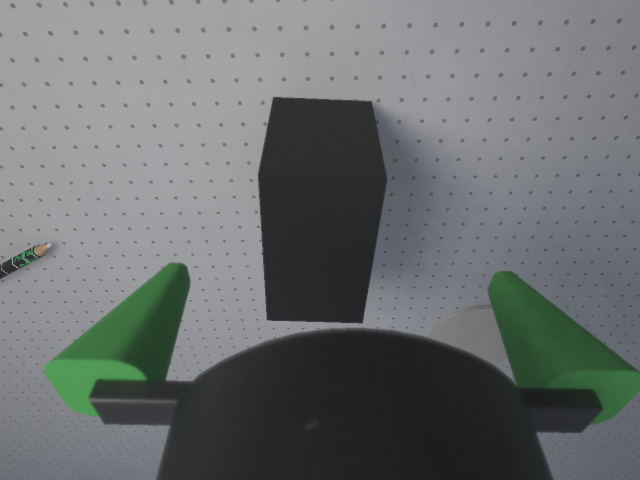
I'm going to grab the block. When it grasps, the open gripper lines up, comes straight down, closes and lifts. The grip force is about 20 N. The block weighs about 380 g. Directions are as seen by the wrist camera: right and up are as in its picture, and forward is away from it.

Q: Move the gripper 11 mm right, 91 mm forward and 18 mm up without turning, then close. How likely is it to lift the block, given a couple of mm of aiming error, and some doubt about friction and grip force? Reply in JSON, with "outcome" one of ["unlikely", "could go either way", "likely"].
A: {"outcome": "likely"}
